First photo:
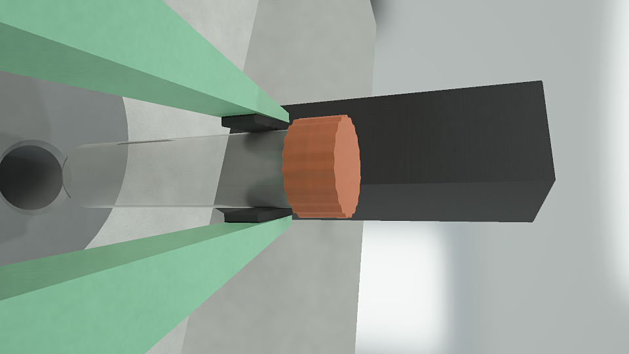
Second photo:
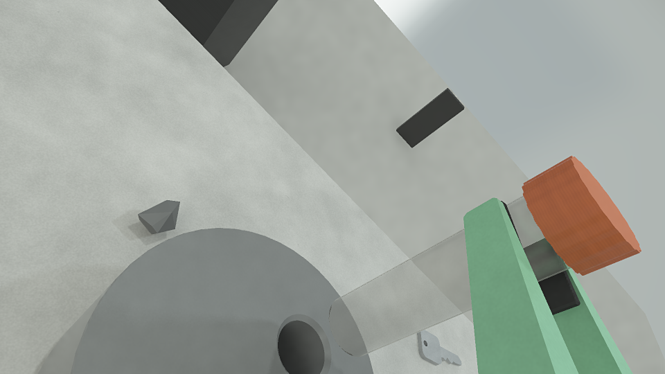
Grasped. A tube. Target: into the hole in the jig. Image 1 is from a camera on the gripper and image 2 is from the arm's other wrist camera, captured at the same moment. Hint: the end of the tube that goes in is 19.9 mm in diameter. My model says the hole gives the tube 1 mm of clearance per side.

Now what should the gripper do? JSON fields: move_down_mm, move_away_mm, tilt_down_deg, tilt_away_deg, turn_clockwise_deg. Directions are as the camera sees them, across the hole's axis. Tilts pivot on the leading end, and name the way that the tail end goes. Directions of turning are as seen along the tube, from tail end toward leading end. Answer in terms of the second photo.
{"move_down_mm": 0.0, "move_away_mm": -0.2, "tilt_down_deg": 0, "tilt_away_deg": 0, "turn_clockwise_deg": 0}
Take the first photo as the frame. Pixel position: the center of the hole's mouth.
(36, 177)
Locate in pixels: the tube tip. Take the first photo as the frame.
(89, 176)
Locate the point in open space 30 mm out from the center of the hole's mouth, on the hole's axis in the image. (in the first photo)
(104, 174)
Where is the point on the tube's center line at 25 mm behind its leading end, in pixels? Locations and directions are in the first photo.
(152, 173)
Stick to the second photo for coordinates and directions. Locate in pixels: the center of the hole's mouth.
(305, 348)
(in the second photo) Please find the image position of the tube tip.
(349, 326)
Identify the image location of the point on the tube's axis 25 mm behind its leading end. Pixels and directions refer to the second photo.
(405, 299)
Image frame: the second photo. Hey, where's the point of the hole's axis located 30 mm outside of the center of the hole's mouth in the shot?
(362, 320)
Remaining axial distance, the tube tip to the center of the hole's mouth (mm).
23.6 mm
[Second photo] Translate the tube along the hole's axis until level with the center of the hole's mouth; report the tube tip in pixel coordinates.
(305, 348)
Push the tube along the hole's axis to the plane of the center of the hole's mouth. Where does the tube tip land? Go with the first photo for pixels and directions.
(36, 178)
